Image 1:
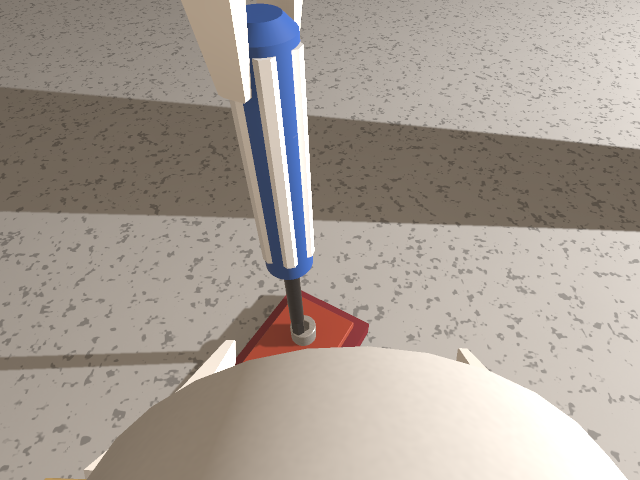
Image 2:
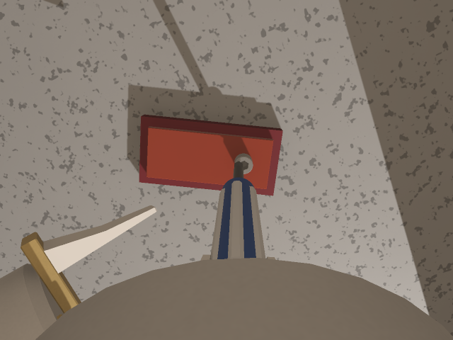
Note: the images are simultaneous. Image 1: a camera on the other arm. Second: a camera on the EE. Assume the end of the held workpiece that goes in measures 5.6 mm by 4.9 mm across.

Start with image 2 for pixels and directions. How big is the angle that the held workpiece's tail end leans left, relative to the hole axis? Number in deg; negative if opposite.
1
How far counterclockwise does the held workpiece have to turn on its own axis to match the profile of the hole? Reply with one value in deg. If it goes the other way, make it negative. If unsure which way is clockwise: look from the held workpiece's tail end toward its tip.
-4
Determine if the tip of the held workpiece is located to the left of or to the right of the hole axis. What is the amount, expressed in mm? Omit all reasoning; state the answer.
left, 3 mm
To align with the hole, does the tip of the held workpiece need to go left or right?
right
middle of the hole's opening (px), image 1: (302, 325)
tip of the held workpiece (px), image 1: (298, 330)
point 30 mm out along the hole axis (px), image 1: (298, 284)
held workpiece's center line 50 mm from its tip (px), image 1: (288, 255)
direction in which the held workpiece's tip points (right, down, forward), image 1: [0.00, 0.65, 0.76]
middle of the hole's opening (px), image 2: (243, 165)
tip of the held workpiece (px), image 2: (238, 165)
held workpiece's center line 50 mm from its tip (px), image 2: (238, 195)
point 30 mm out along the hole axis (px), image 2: (245, 181)
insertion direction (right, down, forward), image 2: [0.02, -0.29, 0.96]
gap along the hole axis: 1 mm
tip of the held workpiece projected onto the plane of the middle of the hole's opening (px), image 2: (238, 164)
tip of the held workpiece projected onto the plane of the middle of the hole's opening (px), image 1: (298, 331)
